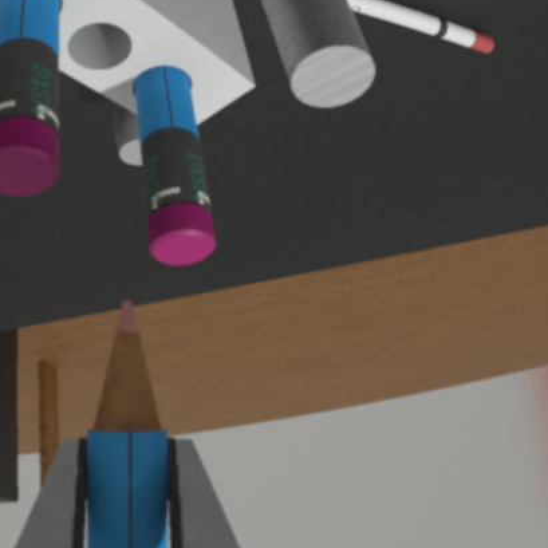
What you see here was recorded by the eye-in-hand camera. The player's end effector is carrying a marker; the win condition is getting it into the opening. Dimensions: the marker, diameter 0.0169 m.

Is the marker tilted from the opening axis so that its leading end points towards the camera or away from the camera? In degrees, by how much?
17 deg towards

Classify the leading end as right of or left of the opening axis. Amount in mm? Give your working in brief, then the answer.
Leading end at [127, 301], opening at [99, 47]
Gap along the axis ≈ 80.4 mm
Pushed straight in, it lands at [110, 46]
Its miss has a component of 10.3 px right
Scale that way ≈ 3.52 px/mm
Offset = 10.3 / 3.52 = 2.9 mm
Answer: 2.9 mm right
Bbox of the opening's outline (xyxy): [67, 22, 131, 69]
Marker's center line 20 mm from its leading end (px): [127, 394]
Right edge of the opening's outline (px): [132, 45]
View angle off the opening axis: 41 deg
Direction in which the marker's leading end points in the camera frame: [0.00, -0.99, 0.17]
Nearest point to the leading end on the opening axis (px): [113, 301]
